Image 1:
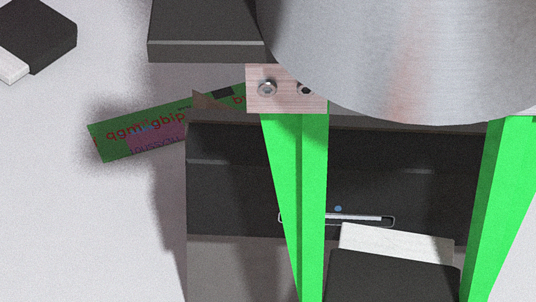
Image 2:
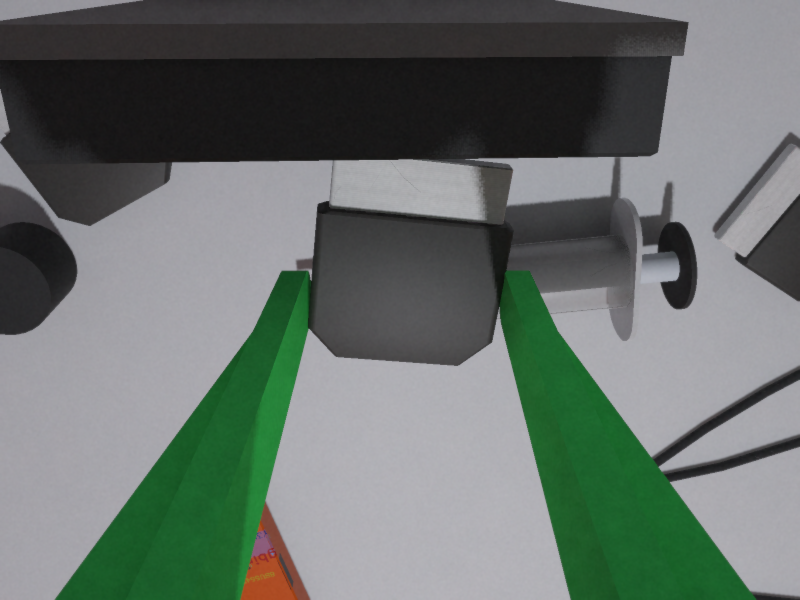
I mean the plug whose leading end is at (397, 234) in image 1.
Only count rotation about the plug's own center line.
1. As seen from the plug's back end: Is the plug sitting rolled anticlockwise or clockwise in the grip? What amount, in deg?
Clockwise, 5°
